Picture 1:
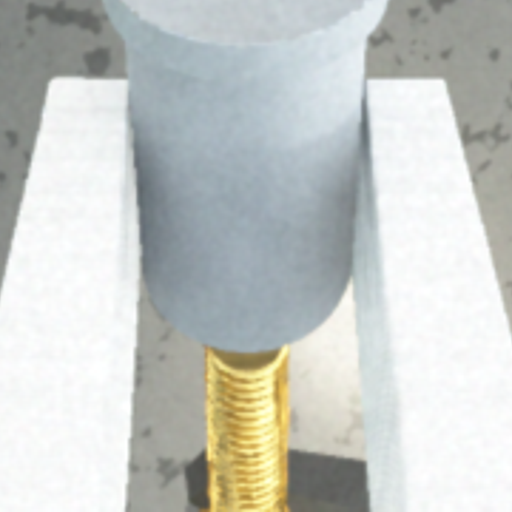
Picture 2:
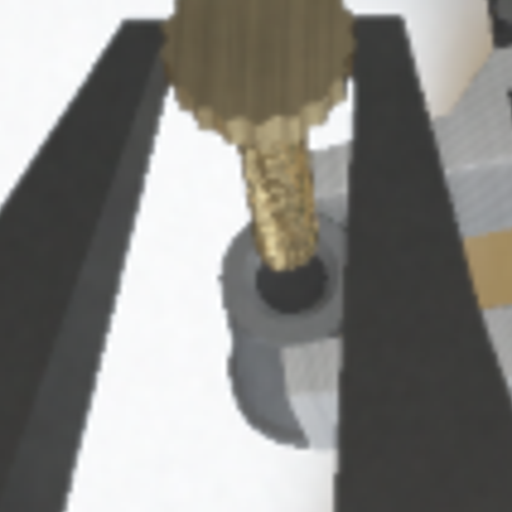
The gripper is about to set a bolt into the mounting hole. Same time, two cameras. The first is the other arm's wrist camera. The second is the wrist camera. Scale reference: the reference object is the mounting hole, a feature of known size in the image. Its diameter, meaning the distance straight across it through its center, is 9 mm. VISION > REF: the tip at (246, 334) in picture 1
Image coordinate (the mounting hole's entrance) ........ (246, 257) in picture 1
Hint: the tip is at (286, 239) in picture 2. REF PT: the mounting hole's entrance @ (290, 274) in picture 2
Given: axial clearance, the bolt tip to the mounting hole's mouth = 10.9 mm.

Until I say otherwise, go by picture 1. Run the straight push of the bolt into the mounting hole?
Yes. It's lined up and straight, so slide it straight in.

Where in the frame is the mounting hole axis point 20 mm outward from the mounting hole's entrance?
(247, 393)

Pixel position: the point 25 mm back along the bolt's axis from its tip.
(248, 486)

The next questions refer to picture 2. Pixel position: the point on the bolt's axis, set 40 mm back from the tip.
(264, 81)

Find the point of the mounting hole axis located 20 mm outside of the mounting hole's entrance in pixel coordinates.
(281, 208)

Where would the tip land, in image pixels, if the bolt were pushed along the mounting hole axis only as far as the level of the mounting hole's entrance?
(290, 273)

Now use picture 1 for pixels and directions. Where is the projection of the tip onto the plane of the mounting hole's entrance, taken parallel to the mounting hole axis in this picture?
(246, 257)

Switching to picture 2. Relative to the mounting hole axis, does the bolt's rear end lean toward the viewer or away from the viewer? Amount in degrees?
0.0 degrees
